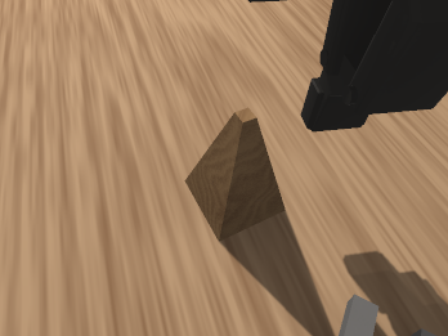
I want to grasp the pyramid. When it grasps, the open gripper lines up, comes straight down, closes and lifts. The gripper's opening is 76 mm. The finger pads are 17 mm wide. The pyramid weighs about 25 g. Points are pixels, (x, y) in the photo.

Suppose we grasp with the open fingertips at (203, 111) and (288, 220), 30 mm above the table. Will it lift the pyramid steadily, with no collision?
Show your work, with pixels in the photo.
Way in: clear.
The fingers overlap it by 32 mm from their tips.
Width at the pads: 24 mm
Once gripped, the pads press on it about 15° from head-on.
Weight: about 25 g
Center of mass: (236, 175), 2 mm horizontally from the middle of where it's gripped
The pads can hold that.
Answer: Yes.
